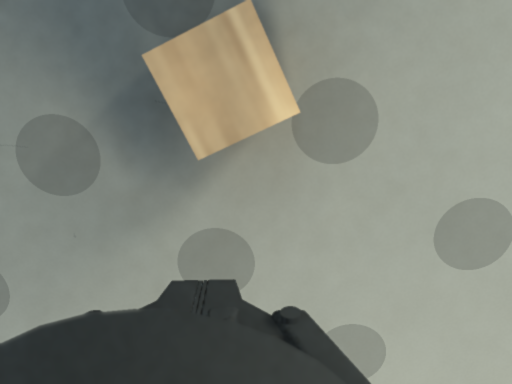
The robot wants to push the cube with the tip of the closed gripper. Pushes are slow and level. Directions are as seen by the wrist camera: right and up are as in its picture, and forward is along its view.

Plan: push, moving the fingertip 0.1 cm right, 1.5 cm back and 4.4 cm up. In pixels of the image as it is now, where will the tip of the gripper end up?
[199, 121]

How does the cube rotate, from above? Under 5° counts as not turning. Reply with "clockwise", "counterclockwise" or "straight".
clockwise

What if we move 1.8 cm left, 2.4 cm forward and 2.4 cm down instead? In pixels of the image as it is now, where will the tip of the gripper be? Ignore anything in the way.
[158, 356]
